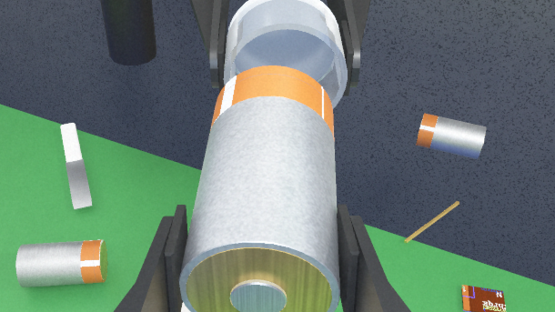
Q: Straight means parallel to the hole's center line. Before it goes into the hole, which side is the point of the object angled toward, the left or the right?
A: It's angled toward the right.
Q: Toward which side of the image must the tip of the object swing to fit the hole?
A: Left
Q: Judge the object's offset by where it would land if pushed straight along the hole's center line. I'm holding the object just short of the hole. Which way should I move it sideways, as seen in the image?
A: Right.
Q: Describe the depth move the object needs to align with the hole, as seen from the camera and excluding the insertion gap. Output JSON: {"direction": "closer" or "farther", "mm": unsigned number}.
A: {"direction": "farther", "mm": 1.3}
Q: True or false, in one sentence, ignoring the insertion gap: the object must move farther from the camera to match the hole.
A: True, it must move farther from the camera.
